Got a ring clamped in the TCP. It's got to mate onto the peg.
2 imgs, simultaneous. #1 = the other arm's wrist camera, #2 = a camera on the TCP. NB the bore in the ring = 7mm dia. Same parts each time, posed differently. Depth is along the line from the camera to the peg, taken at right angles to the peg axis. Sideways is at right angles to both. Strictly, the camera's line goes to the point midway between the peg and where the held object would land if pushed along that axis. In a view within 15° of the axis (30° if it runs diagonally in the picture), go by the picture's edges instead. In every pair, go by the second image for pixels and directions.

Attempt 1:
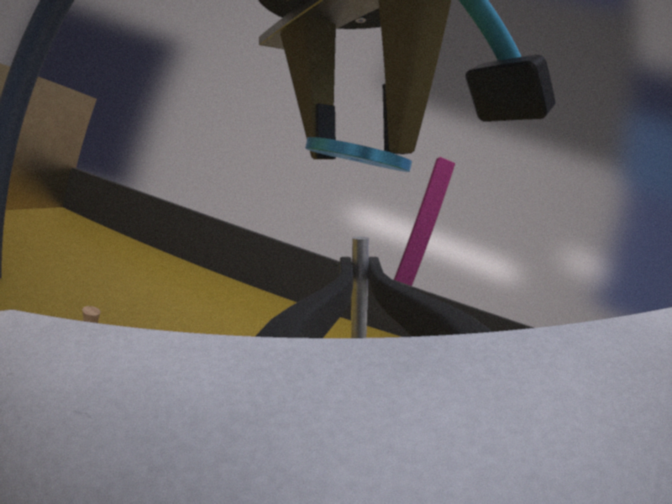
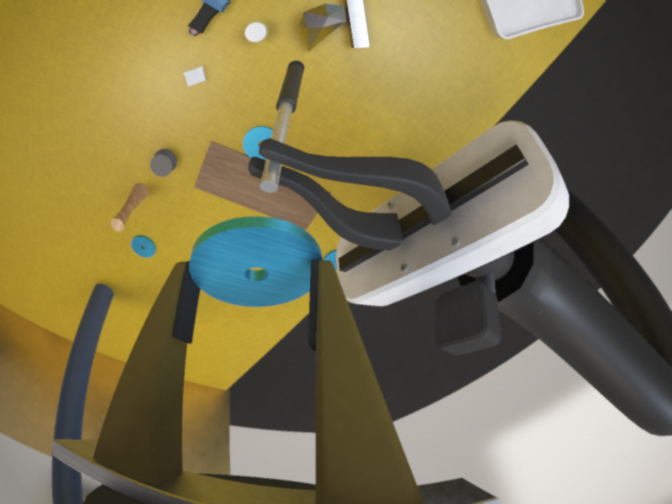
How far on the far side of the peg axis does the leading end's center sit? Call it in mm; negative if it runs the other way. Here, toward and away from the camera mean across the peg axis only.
+1.5
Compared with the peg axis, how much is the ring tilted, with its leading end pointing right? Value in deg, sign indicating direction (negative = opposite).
-6
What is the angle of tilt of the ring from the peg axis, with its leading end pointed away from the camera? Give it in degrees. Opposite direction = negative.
+11

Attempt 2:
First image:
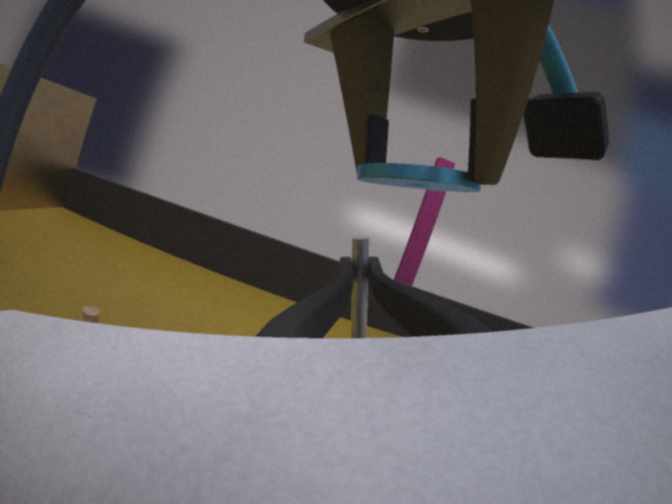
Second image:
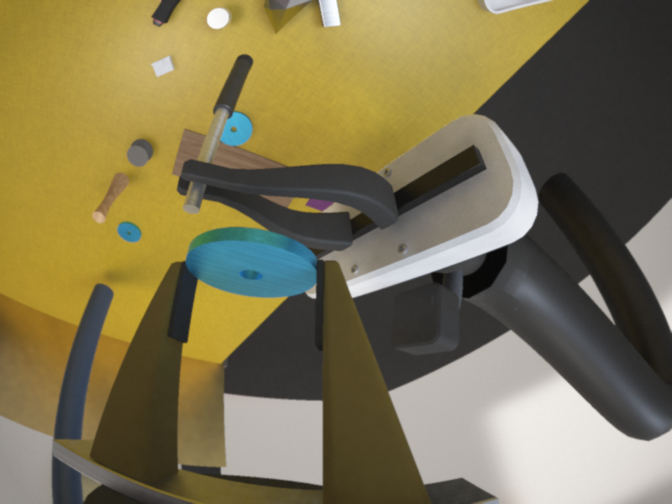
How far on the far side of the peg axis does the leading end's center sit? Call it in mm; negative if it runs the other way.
-12.5
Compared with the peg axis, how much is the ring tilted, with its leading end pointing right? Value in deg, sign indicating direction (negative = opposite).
+2
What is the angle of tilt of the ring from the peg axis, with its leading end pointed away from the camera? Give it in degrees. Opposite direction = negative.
+5
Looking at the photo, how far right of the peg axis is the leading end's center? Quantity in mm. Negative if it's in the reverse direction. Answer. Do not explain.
+23.1

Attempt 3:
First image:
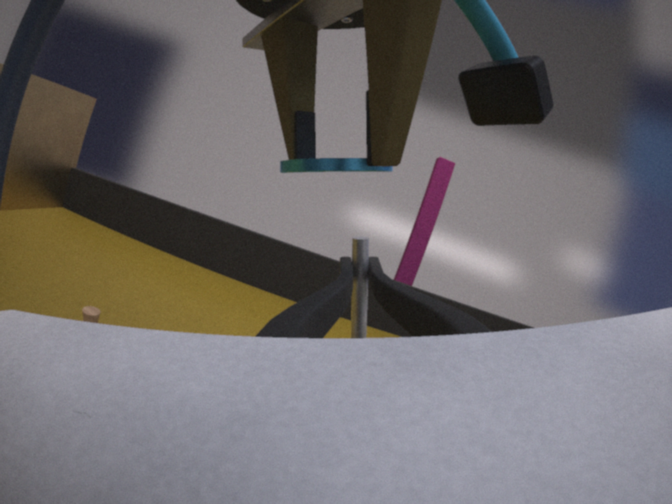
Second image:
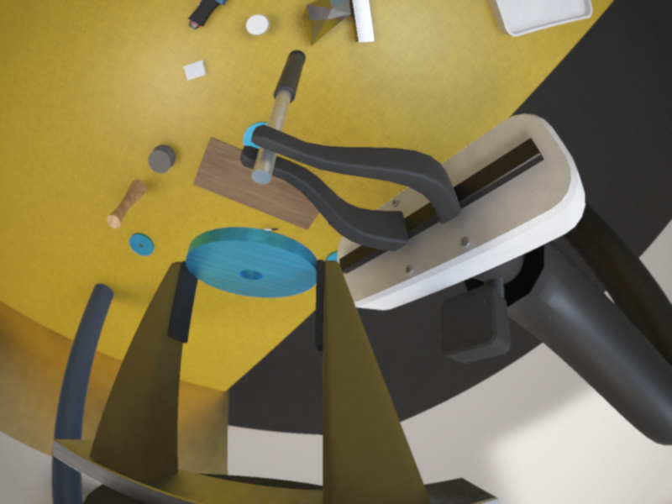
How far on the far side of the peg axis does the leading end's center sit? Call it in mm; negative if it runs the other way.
+10.3
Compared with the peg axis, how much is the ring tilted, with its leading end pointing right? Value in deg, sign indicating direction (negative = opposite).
-1
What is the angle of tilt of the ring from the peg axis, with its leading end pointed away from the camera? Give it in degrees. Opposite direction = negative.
-1
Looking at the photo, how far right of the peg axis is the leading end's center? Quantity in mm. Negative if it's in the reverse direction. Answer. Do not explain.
+2.7

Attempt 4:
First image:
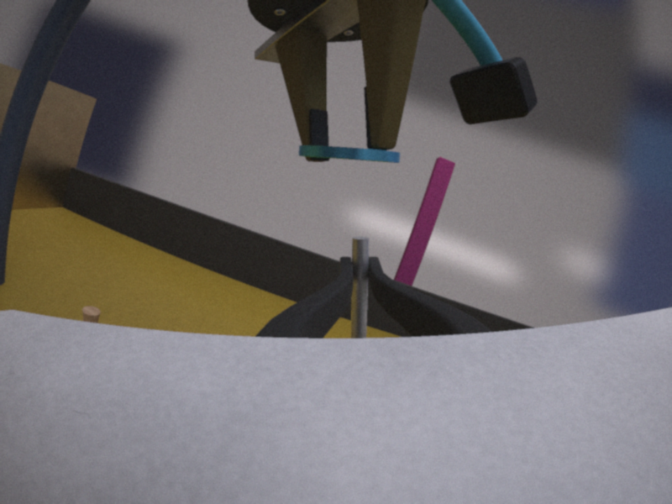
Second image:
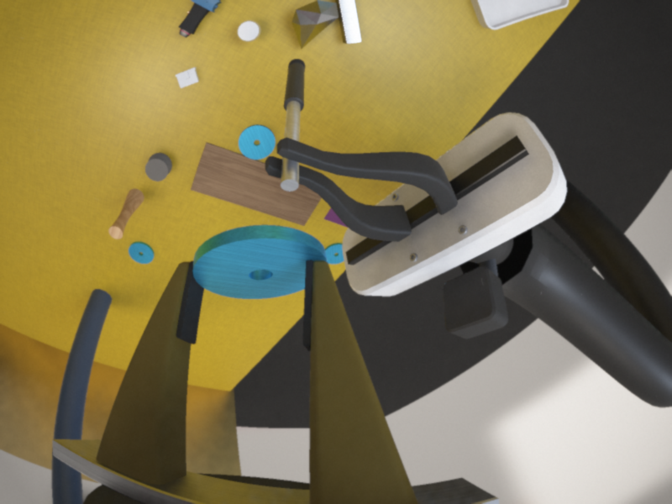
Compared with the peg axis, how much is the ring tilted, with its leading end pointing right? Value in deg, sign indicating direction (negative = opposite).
-6
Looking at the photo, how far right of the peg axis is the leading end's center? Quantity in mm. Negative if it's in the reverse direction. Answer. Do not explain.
-8.3
